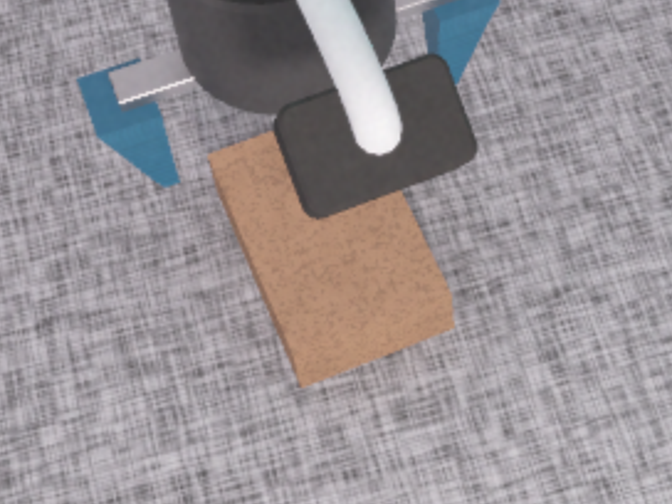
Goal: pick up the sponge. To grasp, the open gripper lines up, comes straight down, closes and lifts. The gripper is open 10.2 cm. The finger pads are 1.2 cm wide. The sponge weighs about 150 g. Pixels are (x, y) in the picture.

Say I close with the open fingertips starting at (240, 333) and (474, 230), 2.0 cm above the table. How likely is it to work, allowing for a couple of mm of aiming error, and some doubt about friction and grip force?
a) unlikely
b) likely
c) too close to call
b
